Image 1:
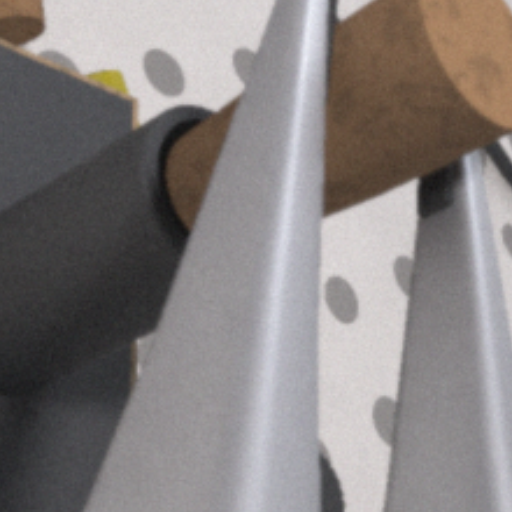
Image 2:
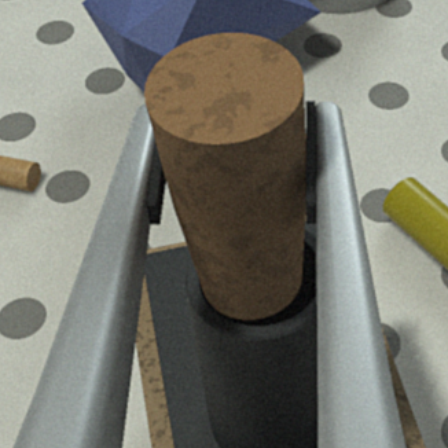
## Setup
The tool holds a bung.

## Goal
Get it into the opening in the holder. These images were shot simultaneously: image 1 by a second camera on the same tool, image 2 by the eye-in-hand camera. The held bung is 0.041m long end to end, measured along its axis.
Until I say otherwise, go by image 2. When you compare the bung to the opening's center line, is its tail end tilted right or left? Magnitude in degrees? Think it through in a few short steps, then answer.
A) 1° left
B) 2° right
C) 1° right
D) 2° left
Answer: Tip at [251, 276]
30 mm back along its center line: [232, 145]
If it were straight, that would be at [238, 141]
The difference has a component of 6.1 px left
At about 7.57 px/mm, that's 6.1 / 7.57 = 0.8 mm
Its tail end leans asin(0.8 / 30) = 2° that way, so its tip points right
=> D
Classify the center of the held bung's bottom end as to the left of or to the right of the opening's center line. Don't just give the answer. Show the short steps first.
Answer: Tip at [251, 276], opening at [260, 274]
Gap along the axis ≈ 1.5 mm
Pushed straight in, it lands at [252, 282]
Its miss has a component of 8.8 px left
Scale that way ≈ 6.41 px/mm
Offset = 8.8 / 6.41 = 1.4 mm
=> left
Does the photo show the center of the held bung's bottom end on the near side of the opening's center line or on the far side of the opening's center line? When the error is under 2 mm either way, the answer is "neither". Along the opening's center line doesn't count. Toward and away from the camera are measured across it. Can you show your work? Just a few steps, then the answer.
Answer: Image 2: tip at [251, 276], opening at [260, 274]
Image 1: tip at [218, 191], opening at [219, 190]
Let g be the gap along the axis, d the offset away from image 2's camera, and s the offset to the right in image 2
s ≈ -1.4 mm
In image 2 it looks -0.3 mm out along the axis: 0.6 g + 0.8 d + 0.01 s = -0.3
In image 1 it looks 0.0 mm across the axis (down is positive): -0.69 d + 0.72 s = 0.0
Solving: g = 1.5 mm, d = -1.5 mm
=> neither
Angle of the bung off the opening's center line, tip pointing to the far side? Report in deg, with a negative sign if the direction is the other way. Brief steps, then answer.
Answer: Tip at [251, 276]
30 mm back along its center line: [232, 145]
If it were straight, that would be at [238, 141]
The difference has a component of 3.5 px to the near side
At about 5.39 px/mm, that's 3.5 / 5.39 = 0.6 mm
Its tail end leans asin(0.6 / 30) = 1° that way, so its tip points to the far side
=> 1
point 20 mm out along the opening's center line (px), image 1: [339, 123]
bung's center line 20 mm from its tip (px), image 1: [337, 123]
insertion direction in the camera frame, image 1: [-0.79, 0.43, 0.45]
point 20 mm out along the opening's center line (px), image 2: [253, 189]
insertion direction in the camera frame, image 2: [0.01, 0.69, 0.72]
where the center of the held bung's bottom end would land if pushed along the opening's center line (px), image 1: [209, 196]
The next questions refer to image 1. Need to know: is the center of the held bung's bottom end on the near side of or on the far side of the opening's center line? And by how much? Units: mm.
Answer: 2.0 mm to the near side
